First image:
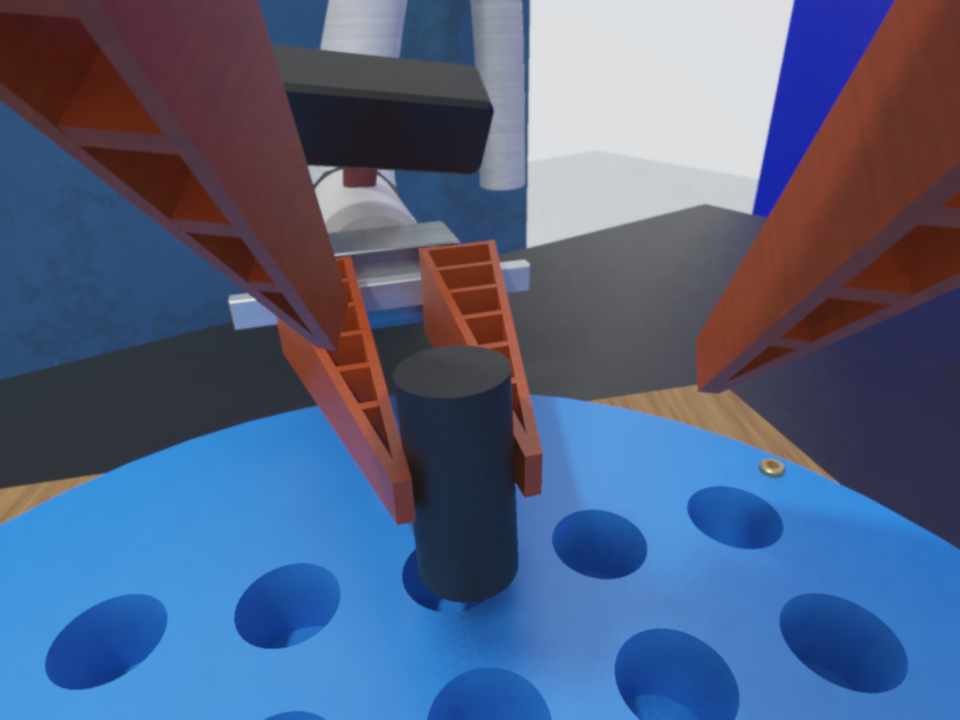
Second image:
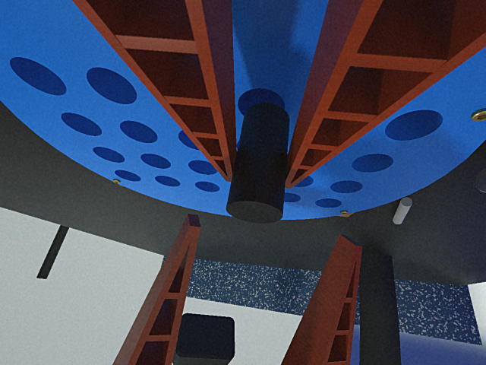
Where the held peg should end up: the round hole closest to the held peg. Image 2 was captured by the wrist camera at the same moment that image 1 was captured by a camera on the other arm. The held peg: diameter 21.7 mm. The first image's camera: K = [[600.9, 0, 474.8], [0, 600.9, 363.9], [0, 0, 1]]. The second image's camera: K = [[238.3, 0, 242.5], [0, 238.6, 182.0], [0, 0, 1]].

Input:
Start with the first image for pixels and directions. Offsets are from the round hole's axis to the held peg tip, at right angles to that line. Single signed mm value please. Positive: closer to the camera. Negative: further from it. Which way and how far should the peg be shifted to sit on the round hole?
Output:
-3

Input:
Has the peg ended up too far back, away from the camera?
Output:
No

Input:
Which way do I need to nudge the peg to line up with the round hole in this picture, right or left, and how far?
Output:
Left, 4 mm

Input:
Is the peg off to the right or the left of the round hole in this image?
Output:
The right

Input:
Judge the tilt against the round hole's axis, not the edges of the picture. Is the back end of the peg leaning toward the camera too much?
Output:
No

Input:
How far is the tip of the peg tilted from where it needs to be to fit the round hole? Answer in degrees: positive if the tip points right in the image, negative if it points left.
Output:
+2°

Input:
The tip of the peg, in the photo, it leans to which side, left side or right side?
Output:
right
